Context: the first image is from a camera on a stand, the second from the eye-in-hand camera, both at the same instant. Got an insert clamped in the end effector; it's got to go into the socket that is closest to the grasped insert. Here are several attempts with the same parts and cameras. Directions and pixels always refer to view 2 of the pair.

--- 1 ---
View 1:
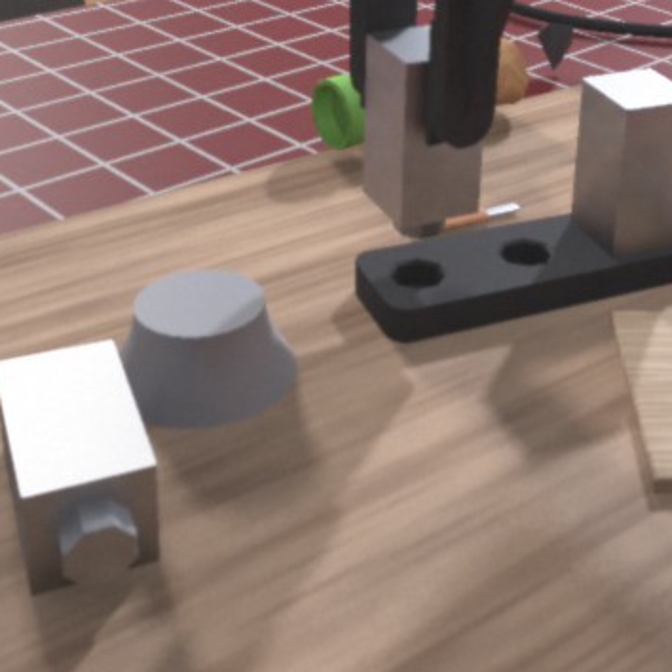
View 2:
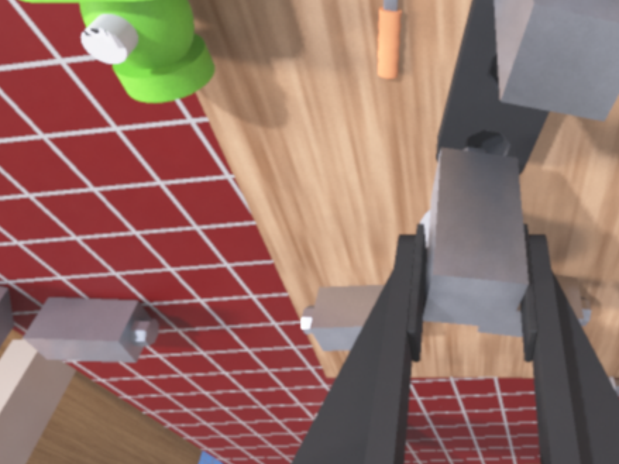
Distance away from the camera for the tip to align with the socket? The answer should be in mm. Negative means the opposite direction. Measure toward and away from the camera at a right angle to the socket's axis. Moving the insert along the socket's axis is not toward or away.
3.7
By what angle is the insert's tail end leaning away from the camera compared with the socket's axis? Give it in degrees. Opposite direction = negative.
0
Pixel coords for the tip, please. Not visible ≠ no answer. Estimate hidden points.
(472, 161)
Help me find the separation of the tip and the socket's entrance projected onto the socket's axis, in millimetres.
10.7 mm

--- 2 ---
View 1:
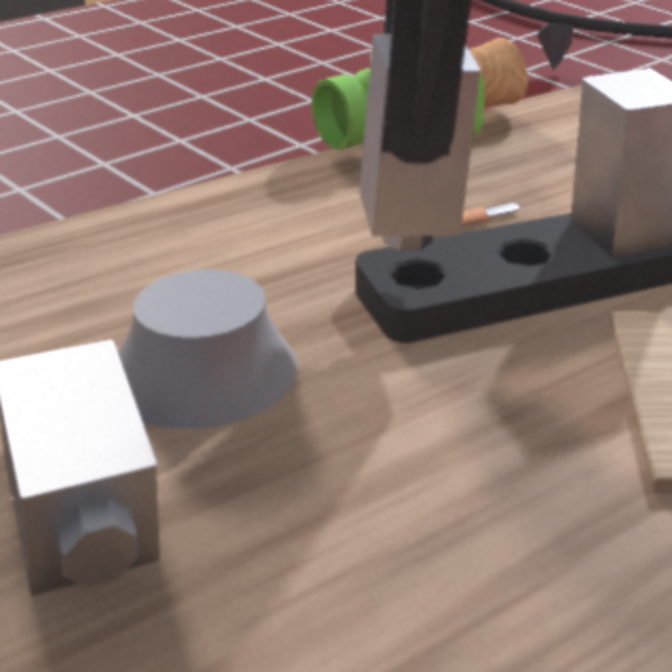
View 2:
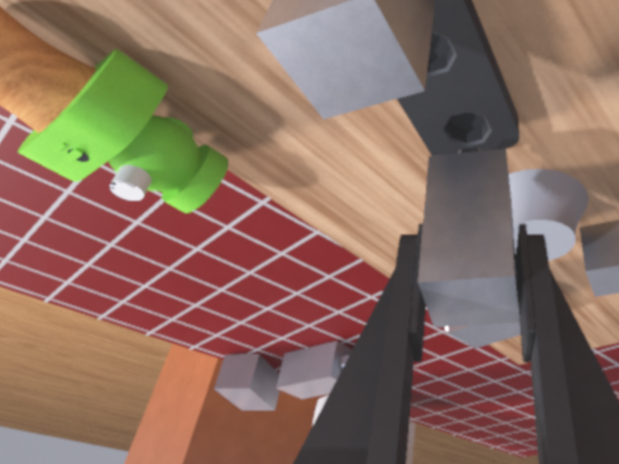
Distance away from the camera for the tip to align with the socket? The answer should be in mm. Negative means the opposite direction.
-3.6
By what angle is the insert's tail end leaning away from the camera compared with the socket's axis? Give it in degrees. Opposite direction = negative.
-3
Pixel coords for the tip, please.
(471, 161)
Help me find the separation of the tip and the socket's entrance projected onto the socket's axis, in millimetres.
11.4 mm

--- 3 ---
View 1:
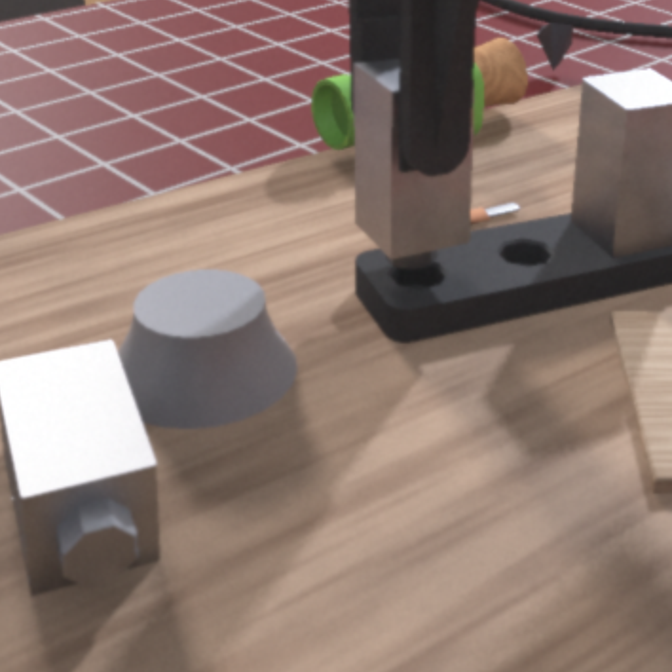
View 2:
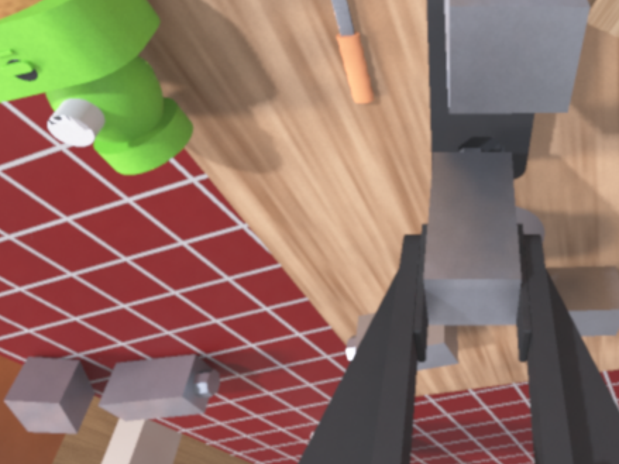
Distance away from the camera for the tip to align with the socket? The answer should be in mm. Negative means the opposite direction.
-0.4
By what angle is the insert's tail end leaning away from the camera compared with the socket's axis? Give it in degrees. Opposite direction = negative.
0
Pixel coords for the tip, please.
(472, 161)
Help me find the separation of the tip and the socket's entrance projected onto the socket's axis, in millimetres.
3.0 mm

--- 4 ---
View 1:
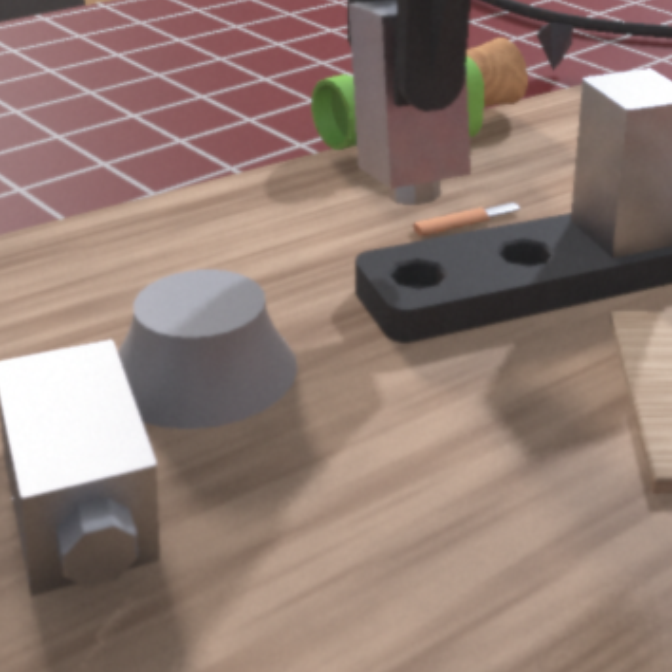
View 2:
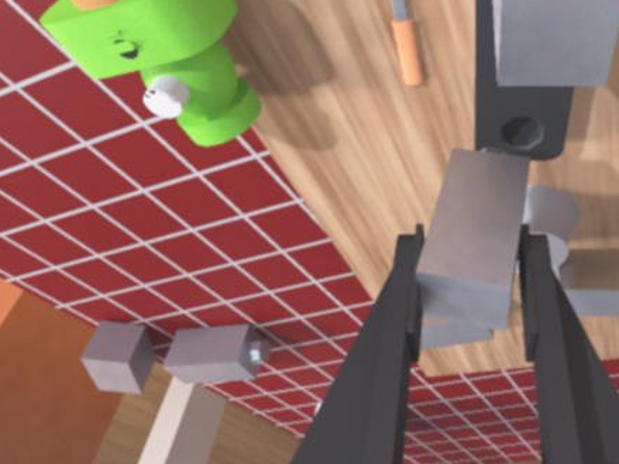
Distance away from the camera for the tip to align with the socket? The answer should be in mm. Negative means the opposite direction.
4.0
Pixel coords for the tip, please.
(494, 161)
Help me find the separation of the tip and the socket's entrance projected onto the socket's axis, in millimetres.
17.3 mm
